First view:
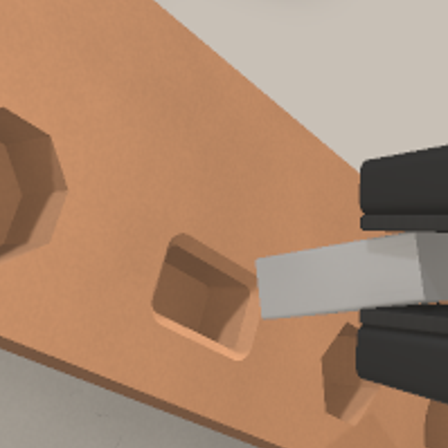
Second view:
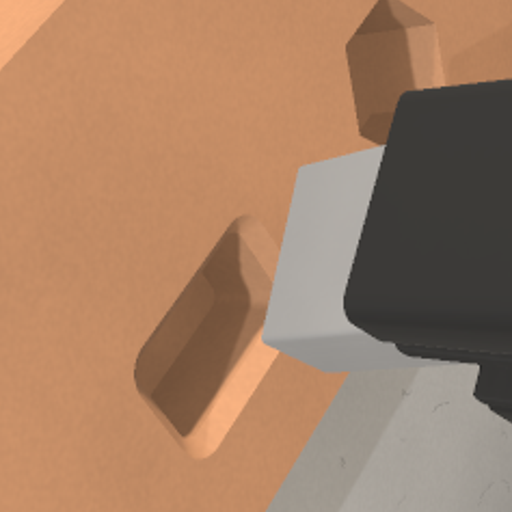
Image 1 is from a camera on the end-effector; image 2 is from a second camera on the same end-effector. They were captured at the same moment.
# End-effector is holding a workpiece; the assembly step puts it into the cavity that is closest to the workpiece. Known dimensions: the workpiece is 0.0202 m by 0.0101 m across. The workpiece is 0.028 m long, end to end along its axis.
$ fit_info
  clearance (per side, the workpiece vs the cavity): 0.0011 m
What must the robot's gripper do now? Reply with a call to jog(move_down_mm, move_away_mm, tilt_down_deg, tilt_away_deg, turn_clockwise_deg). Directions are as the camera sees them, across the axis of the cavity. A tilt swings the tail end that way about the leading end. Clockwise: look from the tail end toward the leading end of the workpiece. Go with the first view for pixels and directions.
jog(2.6, -7.2, 8, -4, 23)
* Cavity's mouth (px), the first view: [211, 299]
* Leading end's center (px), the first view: [294, 287]
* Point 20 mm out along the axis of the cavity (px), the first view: [301, 303]
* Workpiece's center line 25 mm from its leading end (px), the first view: [430, 268]
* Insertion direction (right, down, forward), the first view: [-0.69, 0.03, 0.72]
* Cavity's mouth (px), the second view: [224, 334]
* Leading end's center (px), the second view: [314, 268]
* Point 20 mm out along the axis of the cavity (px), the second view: [366, 345]
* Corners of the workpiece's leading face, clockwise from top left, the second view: [299, 163], [364, 200], [330, 374], [260, 342]
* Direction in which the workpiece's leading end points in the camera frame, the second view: [-0.57, 0.15, 0.80]
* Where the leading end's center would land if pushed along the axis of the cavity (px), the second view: [229, 266]
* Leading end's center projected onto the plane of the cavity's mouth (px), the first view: [240, 285]

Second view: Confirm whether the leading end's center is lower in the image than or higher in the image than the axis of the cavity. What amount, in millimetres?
Higher, 8 mm

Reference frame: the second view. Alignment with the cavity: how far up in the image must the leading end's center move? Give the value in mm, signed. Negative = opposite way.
-8

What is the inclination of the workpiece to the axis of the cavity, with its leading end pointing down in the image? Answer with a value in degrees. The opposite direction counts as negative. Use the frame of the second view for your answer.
7

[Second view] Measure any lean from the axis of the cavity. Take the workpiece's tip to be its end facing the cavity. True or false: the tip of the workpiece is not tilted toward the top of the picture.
True
